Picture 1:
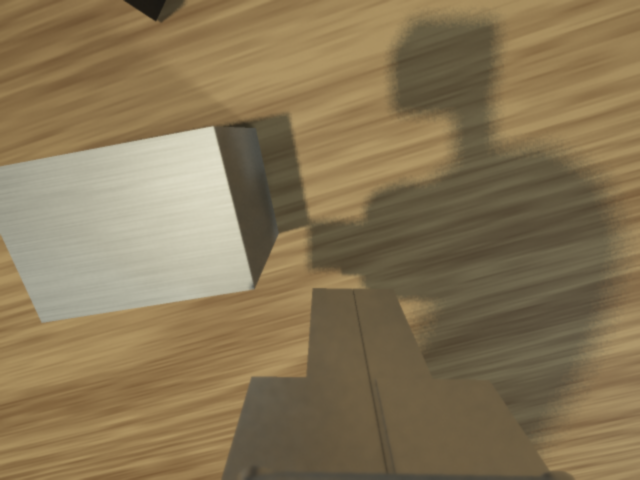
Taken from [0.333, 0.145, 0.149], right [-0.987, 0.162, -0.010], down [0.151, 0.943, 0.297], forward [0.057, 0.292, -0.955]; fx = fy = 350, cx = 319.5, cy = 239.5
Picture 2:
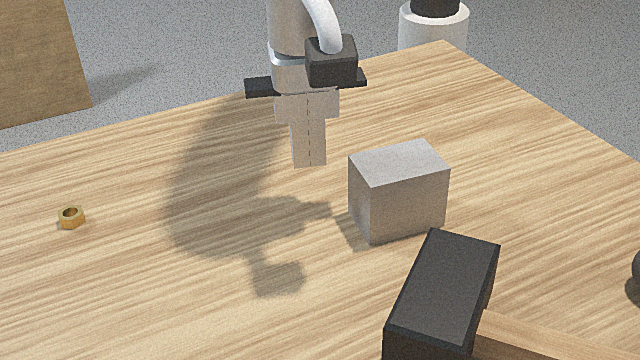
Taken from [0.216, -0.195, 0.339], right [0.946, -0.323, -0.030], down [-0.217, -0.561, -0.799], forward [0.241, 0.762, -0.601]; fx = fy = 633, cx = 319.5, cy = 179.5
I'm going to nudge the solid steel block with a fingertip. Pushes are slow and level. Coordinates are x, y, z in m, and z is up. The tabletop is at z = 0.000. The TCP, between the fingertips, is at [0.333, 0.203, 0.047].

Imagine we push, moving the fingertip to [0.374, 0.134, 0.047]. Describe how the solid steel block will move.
It slides, and turns counterclockwise by about 45° (seen from above).
